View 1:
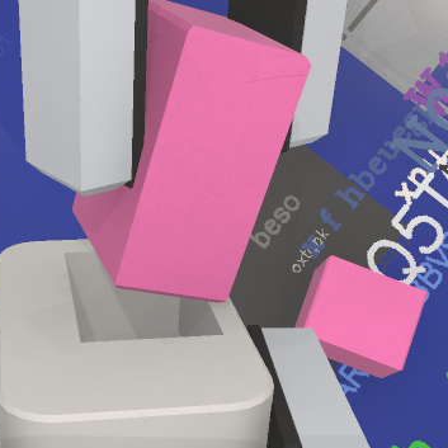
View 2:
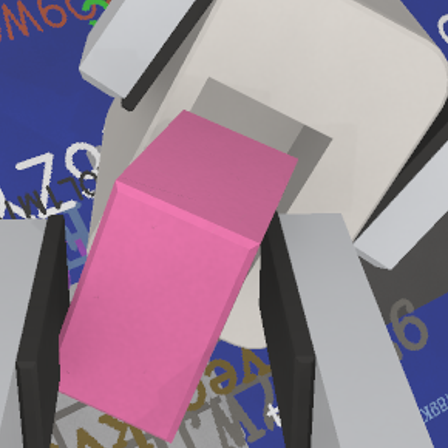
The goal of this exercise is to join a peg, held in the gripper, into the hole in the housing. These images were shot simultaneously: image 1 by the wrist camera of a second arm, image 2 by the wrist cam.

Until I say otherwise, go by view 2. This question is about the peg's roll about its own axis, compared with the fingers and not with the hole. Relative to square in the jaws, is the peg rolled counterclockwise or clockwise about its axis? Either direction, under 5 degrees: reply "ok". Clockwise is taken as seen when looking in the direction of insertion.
clockwise

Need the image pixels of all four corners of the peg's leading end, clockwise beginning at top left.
(188, 115), (291, 160), (222, 318), (126, 275)

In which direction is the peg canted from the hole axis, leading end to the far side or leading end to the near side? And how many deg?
7 degrees to the far side

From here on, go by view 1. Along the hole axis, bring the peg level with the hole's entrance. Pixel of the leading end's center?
(142, 283)

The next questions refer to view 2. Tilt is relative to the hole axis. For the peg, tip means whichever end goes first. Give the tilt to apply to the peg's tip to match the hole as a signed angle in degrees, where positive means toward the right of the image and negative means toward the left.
-13°

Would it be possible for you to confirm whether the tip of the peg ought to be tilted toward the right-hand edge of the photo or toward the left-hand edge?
It ought to be tilted toward the left-hand edge.

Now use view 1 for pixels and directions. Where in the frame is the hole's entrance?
(136, 290)

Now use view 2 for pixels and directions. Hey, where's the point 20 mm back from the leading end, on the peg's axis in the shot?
(174, 270)

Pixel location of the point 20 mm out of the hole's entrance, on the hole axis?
(226, 259)

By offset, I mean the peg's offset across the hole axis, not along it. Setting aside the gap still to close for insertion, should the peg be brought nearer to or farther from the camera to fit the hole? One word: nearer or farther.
nearer

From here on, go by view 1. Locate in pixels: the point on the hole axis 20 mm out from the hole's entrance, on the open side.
(139, 166)

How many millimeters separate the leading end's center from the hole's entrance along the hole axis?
4.5 mm

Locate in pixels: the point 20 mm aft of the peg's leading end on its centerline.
(180, 134)

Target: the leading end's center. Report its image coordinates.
(142, 257)

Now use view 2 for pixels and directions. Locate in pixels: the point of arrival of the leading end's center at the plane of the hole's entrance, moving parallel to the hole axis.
(204, 207)

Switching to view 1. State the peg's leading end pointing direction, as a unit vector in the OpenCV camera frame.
[-0.26, 0.85, 0.46]

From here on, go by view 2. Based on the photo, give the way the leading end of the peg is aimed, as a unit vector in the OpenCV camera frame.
[0.24, -0.36, 0.90]

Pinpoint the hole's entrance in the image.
(219, 198)

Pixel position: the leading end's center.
(205, 220)

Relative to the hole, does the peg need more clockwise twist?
Yes.

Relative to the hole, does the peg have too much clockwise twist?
No.

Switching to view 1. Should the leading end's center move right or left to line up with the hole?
left

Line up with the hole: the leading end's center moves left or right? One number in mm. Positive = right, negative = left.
-0.8

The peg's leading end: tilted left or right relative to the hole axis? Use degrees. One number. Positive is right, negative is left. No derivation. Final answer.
-15

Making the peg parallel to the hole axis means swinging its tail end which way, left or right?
left
